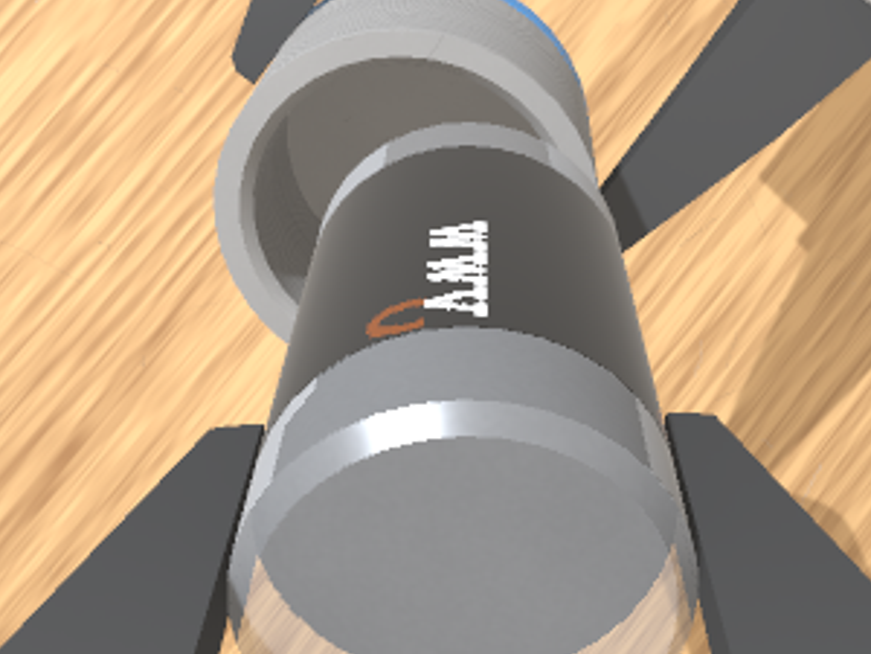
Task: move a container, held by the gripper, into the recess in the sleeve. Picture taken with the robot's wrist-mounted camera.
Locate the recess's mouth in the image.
[410, 221]
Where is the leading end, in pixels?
[471, 261]
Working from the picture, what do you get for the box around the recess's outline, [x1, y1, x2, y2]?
[251, 69, 564, 358]
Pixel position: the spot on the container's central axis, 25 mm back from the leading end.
[470, 350]
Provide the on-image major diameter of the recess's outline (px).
316
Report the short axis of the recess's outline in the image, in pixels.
286
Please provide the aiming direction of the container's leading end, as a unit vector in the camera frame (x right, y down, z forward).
[-0.11, -0.47, 0.88]
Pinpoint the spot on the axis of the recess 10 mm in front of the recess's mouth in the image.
[404, 251]
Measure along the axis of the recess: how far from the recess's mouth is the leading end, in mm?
9.6 mm
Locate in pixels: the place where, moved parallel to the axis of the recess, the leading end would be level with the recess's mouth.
[473, 233]
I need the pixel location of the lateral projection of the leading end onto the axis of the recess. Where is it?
[404, 249]
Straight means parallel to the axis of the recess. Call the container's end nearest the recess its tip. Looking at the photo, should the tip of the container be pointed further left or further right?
It should be pointed further right.
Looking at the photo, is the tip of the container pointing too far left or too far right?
It's pointing too far left.
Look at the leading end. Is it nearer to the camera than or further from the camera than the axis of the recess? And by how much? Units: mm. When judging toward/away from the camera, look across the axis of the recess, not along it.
0.2 mm further
